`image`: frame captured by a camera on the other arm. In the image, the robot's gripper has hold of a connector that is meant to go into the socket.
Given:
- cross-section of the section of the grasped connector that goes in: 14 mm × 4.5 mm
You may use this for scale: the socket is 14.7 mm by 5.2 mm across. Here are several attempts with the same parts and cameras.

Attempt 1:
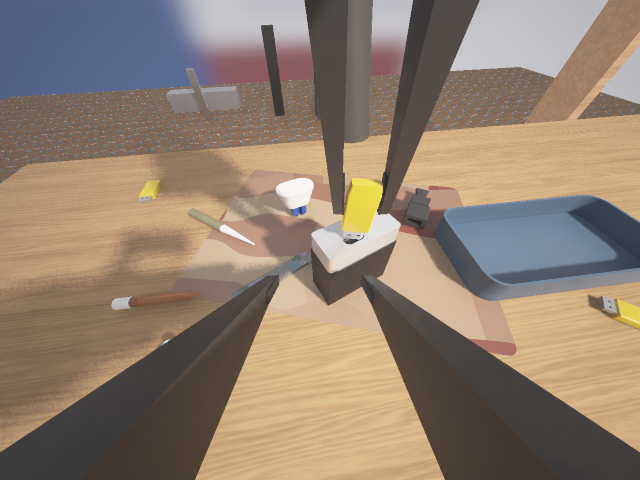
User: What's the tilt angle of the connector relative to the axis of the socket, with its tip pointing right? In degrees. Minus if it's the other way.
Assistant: -4

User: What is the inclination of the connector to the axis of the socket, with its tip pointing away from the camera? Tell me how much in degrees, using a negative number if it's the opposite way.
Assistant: 1

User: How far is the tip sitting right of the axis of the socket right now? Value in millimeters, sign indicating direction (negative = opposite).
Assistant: -1.6
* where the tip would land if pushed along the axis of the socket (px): [352, 237]
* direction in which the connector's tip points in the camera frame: [-0.04, 0.61, 0.79]
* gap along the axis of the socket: 1.3 mm

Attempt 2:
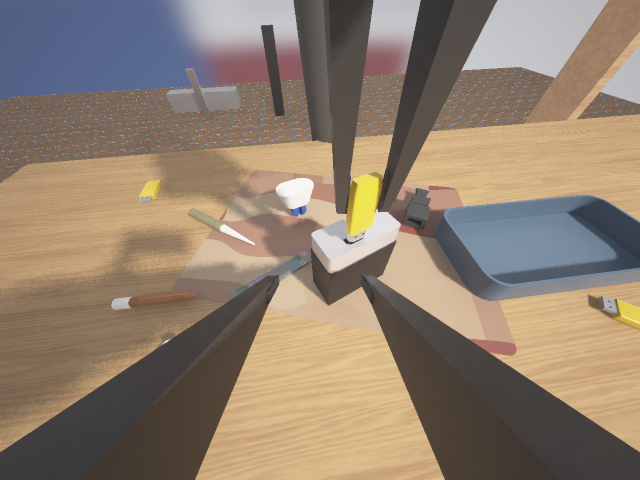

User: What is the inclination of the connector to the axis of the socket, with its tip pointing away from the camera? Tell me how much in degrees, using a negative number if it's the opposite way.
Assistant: -3

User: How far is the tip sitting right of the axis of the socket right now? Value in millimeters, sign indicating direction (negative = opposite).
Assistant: 1.6
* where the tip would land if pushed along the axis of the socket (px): [356, 240]
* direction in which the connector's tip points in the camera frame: [0.01, 0.68, 0.73]
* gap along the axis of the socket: 3.3 mm

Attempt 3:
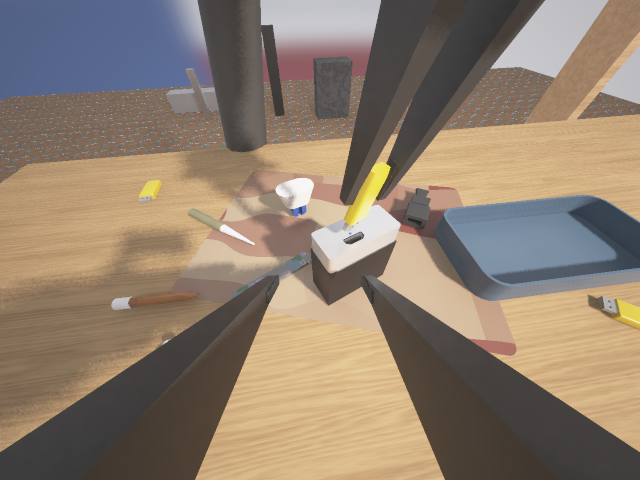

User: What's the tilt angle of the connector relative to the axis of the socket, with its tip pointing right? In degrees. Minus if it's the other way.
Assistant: -14

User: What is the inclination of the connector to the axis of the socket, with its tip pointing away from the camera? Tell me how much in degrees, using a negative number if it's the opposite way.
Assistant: -5

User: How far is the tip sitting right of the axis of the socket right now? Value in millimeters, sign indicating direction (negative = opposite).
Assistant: -4.1
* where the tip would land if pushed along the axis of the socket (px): [349, 234]
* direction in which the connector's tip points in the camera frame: [-0.23, 0.64, 0.73]
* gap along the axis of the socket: 7.5 mm

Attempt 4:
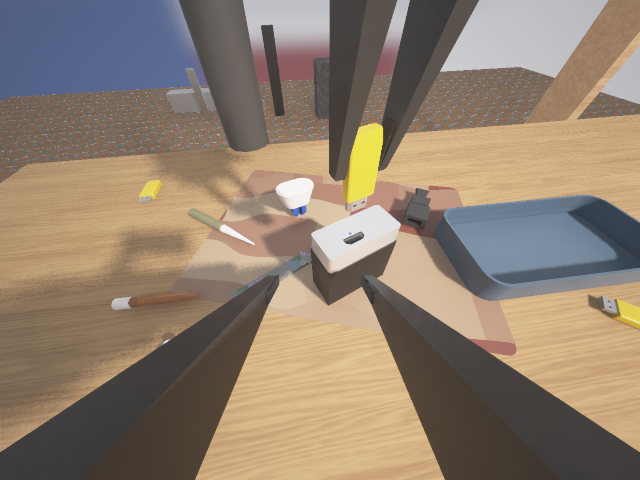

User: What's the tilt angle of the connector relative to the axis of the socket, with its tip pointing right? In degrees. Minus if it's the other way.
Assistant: 2

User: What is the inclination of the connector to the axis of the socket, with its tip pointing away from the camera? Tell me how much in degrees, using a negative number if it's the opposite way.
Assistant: -1

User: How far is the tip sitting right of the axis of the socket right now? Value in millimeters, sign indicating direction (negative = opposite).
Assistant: -2.2
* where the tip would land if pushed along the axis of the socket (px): [351, 235]
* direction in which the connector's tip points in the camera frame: [0.04, 0.66, 0.75]
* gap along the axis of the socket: 26.8 mm

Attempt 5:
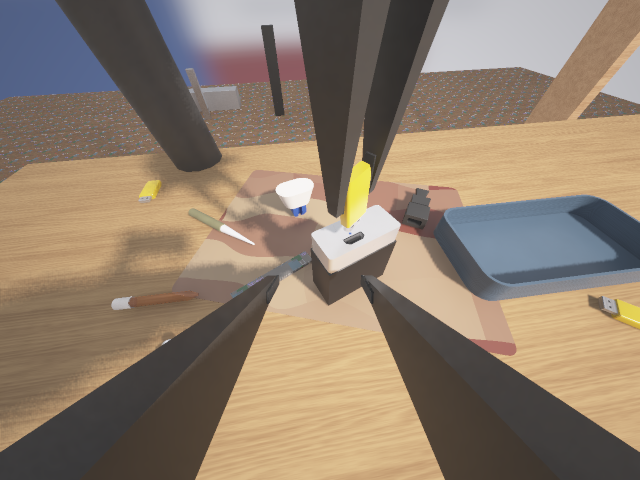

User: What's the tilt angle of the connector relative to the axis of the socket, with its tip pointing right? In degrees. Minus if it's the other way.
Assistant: 3

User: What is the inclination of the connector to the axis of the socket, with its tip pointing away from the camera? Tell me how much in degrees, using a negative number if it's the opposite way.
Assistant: 9

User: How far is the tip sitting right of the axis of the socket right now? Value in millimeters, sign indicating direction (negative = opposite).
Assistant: -2.6
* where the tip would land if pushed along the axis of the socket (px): [351, 235]
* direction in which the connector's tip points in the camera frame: [0.10, 0.52, 0.85]
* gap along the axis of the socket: 10.3 mm

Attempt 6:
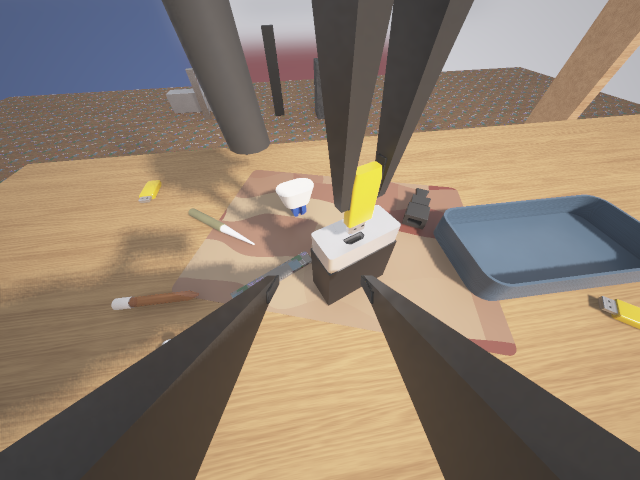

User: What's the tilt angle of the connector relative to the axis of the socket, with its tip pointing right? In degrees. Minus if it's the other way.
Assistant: 0

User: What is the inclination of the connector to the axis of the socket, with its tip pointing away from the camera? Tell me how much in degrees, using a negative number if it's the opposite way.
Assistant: 0

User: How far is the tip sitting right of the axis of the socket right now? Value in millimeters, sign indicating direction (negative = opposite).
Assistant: 0.0
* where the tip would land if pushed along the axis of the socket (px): [354, 238]
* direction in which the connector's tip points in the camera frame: [0.02, 0.64, 0.77]
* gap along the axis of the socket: 9.3 mm

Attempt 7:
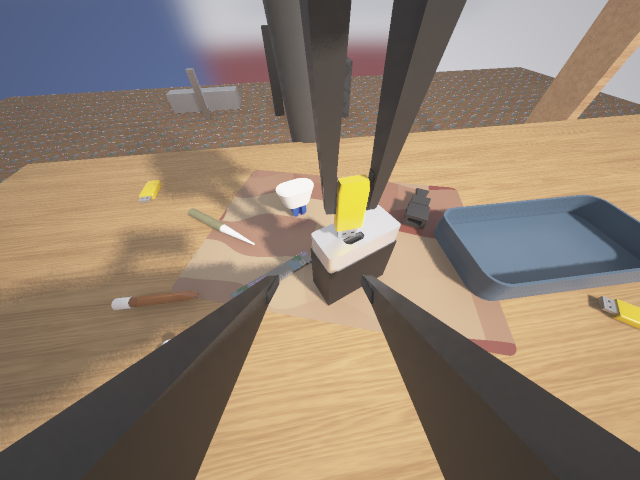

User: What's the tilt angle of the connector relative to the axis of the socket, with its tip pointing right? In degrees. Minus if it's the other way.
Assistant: 0

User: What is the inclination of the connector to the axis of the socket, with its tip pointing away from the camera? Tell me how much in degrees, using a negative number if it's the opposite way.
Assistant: 0

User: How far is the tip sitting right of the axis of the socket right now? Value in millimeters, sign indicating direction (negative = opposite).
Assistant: -5.7
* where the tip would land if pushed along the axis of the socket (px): [346, 235]
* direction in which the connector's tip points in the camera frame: [0.02, 0.64, 0.77]
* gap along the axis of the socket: 0.8 mm

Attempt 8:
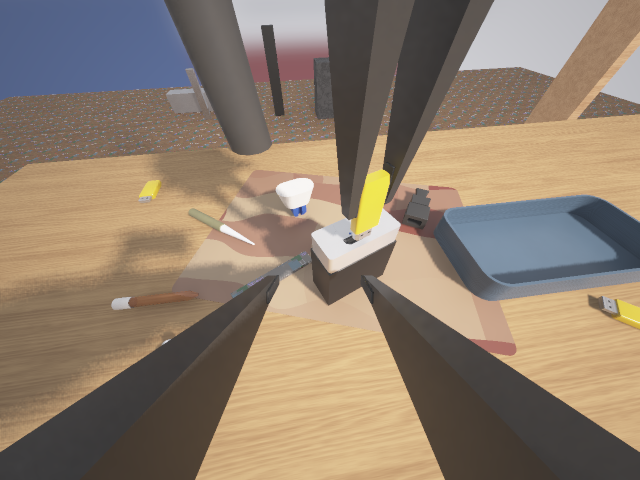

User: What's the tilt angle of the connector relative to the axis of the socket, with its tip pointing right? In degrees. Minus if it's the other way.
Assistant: 1

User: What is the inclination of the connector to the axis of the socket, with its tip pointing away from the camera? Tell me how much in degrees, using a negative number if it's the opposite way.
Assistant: 0

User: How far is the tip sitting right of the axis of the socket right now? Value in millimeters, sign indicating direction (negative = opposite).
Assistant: 5.0
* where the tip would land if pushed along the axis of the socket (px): [361, 241]
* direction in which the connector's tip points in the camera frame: [0.03, 0.64, 0.76]
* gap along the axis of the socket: 5.9 mm
